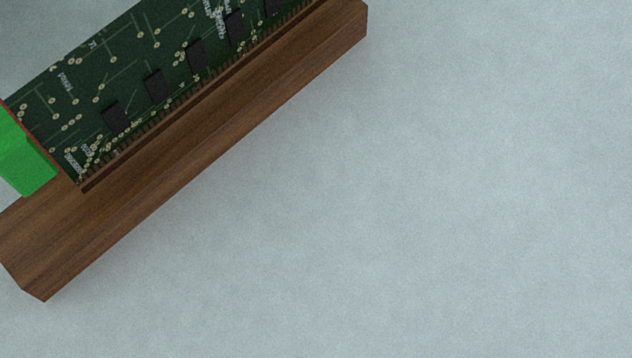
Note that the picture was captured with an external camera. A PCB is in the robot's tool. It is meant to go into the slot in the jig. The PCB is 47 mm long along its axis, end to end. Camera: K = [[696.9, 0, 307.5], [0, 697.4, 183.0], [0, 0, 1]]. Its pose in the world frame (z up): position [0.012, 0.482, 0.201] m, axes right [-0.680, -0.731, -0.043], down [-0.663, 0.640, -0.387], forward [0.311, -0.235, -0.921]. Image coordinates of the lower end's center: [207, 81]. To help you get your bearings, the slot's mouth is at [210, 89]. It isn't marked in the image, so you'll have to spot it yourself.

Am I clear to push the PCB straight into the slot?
Yes. It's lined up and straight, so slide it straight in.
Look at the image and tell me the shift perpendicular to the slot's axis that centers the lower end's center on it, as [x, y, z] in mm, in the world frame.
[0.2, 0.0, 0.0]
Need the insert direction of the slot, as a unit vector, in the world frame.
[0.00, 0.00, -1.00]
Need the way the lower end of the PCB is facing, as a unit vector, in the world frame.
[0.00, 0.01, -1.00]
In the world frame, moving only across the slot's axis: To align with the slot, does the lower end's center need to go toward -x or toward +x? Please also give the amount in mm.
+x, 0.2 mm
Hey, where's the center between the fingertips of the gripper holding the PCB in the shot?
[203, 35]
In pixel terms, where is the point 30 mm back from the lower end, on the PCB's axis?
[188, 21]
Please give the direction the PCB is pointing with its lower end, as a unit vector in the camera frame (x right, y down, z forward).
[0.04, 0.39, 0.92]
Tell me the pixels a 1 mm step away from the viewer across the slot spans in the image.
2.8
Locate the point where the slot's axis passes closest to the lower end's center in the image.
[207, 81]
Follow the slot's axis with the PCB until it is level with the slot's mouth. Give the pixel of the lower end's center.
[210, 90]
